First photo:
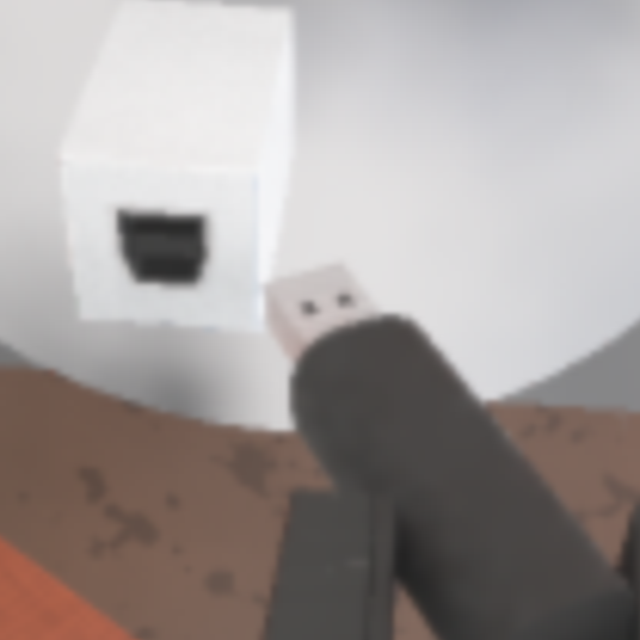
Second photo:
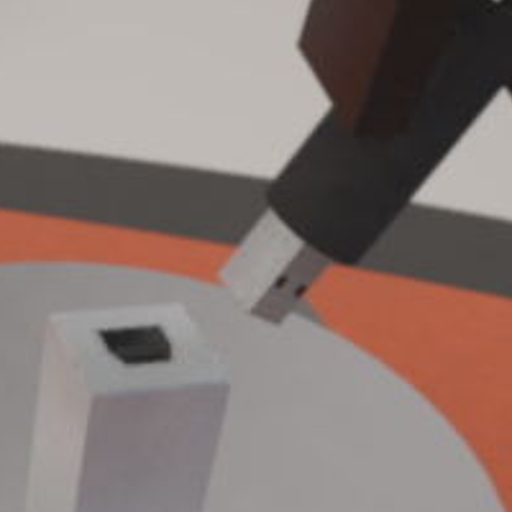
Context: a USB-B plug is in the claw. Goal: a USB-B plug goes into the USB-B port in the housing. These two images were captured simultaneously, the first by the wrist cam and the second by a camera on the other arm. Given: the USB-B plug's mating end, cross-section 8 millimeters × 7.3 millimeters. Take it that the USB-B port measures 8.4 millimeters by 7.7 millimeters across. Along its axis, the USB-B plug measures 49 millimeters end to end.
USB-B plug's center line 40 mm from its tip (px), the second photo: (450, 54)
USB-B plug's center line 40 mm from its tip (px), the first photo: (509, 583)
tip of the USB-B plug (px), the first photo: (302, 303)
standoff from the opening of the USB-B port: 5.9 mm
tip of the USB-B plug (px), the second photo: (250, 303)

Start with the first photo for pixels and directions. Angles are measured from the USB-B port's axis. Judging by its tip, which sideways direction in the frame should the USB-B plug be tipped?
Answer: Right

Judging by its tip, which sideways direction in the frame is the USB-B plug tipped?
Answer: Left
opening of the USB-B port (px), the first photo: (163, 249)

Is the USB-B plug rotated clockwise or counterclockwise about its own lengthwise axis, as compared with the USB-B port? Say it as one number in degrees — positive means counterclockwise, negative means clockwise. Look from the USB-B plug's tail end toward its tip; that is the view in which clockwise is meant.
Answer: 3

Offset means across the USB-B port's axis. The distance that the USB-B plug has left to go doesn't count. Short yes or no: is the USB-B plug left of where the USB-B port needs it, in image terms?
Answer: No

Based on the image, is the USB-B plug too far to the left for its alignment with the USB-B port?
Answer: No
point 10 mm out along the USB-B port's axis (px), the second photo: (149, 278)
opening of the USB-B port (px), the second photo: (138, 345)
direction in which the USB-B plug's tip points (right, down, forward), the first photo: [-0.46, -0.69, 0.56]
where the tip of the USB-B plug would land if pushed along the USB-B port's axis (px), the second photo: (242, 341)
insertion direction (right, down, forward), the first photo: [0.01, -0.72, 0.69]
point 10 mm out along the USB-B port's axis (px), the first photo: (147, 307)
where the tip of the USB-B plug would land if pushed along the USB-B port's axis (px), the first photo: (307, 269)
